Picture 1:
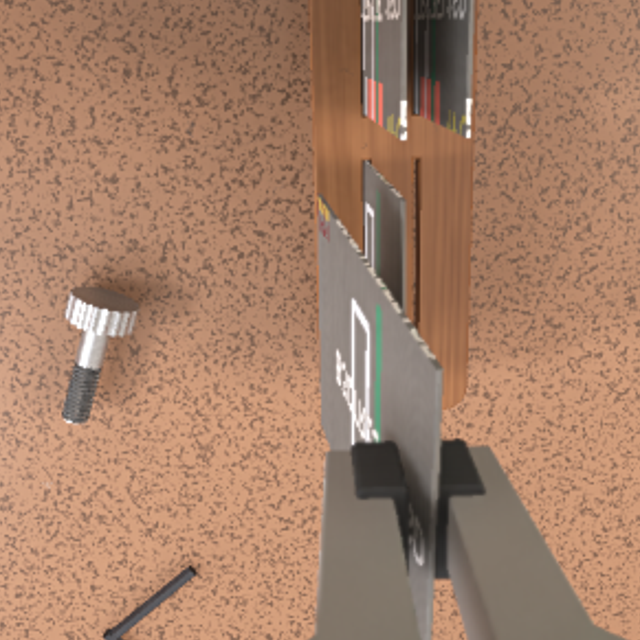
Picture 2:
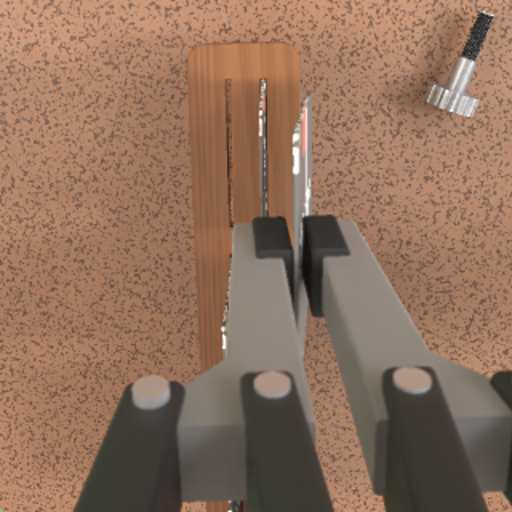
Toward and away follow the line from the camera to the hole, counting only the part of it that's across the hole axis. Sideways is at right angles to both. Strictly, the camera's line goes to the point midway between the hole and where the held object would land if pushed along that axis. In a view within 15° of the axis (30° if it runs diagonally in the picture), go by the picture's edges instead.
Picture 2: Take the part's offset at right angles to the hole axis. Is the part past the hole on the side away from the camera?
No

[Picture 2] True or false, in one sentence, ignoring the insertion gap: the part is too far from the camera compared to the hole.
False, it is not too far from the camera.

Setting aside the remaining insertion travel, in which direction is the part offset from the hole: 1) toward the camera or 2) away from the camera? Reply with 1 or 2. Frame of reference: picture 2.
1

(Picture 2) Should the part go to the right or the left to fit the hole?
It should go to the left.

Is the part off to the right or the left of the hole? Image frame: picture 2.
It's off to the right.

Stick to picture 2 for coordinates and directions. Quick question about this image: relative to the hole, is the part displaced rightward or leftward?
It's displaced rightward.

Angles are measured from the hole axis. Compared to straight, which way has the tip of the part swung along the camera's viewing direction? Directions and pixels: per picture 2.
Away from the camera

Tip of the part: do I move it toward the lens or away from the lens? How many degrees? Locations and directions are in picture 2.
Toward the lens, 4.6°

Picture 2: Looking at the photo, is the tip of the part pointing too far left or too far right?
It's pointing too far right.
